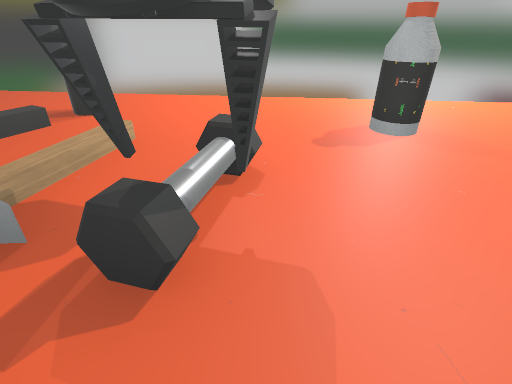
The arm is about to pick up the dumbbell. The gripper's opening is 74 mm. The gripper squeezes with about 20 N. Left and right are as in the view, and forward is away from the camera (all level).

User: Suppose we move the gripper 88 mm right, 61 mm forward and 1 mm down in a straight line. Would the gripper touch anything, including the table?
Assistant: Yes
